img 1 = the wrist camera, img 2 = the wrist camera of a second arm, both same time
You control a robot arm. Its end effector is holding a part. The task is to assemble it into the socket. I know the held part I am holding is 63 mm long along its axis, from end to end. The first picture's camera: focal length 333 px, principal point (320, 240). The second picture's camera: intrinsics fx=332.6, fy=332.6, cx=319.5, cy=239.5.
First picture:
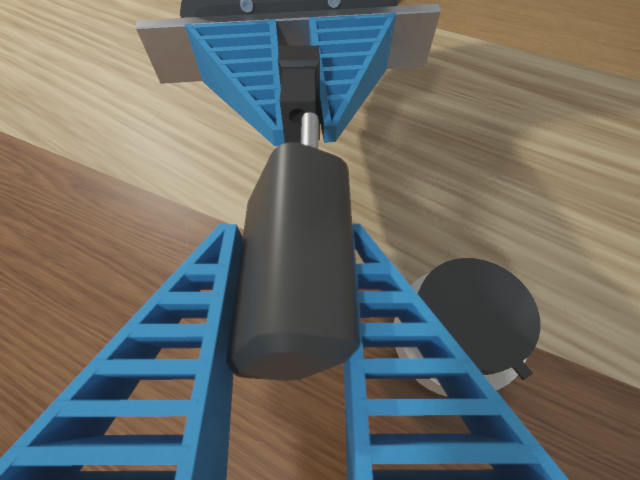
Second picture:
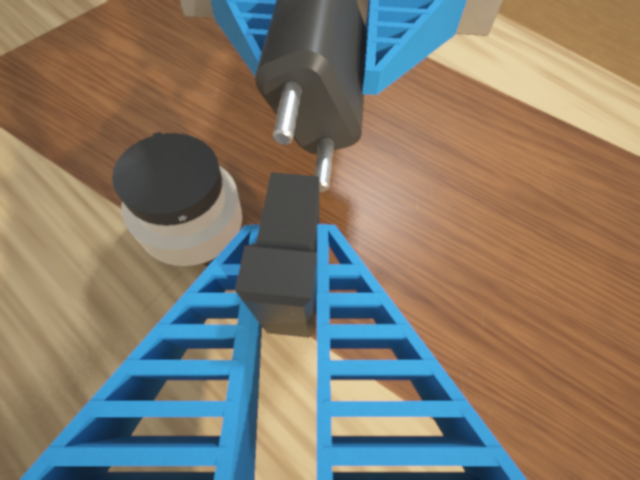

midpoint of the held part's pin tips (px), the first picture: (296, 142)
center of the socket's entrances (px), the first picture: (299, 141)
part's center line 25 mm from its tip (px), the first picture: (293, 211)
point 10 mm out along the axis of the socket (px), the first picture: (298, 163)
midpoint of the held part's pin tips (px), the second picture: (303, 165)
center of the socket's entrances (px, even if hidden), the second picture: (299, 209)
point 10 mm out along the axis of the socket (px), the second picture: (304, 176)
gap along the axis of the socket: 8.2 mm
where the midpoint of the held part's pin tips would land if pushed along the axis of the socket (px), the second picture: (298, 194)
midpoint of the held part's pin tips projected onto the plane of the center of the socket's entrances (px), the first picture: (297, 123)
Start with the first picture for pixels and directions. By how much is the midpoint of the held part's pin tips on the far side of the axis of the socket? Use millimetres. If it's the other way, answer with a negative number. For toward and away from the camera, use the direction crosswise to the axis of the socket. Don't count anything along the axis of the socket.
-6.7
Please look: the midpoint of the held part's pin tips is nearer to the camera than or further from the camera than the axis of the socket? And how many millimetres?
6.7 mm nearer
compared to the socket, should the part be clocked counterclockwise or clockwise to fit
counterclockwise
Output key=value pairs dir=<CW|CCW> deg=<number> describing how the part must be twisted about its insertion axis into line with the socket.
dir=CCW deg=26.0
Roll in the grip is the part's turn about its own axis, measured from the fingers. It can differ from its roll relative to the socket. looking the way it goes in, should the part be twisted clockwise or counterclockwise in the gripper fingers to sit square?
counterclockwise
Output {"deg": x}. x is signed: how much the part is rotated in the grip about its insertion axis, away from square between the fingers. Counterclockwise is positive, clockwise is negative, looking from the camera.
{"deg": -26.0}
